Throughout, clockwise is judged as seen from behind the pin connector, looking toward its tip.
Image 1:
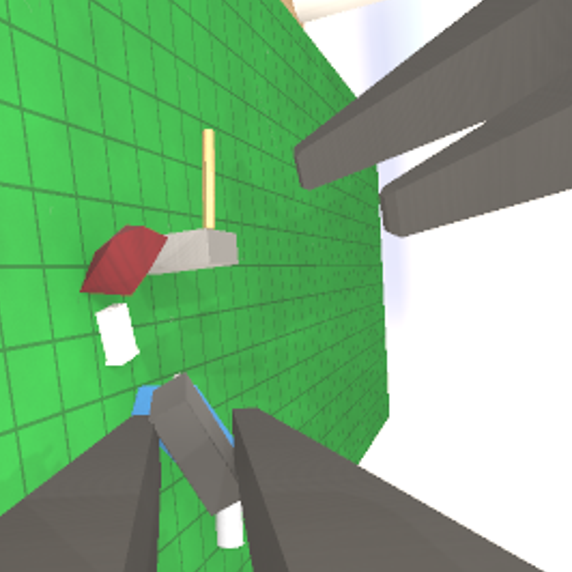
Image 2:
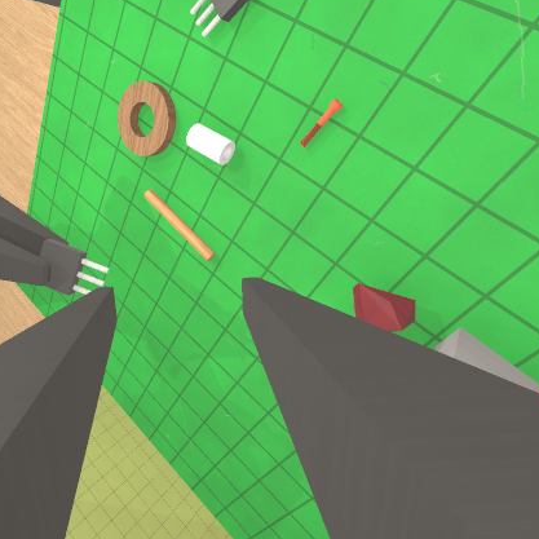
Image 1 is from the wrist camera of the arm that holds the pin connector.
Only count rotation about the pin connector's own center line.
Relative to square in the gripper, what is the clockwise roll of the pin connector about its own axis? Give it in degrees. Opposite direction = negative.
-27
